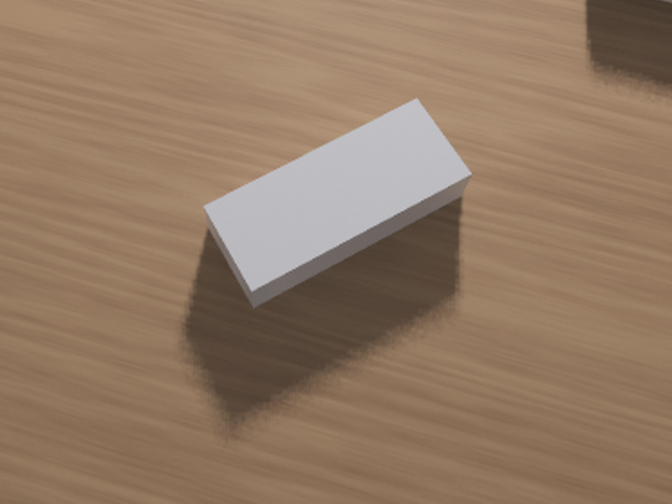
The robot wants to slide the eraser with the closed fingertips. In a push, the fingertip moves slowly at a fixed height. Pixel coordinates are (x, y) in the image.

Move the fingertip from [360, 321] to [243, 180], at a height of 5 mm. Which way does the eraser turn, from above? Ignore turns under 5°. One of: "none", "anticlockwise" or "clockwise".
clockwise
